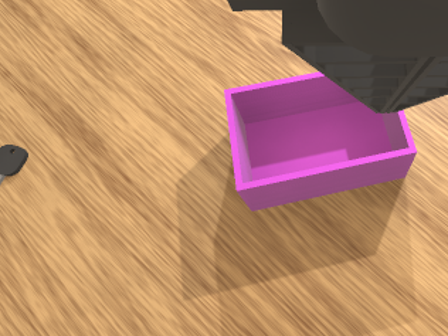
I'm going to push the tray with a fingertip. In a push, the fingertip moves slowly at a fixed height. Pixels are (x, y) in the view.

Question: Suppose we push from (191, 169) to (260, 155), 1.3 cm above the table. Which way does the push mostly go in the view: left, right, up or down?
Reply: right

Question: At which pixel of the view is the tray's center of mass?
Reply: (319, 138)

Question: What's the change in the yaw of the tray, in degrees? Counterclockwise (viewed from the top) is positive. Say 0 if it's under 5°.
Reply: 0
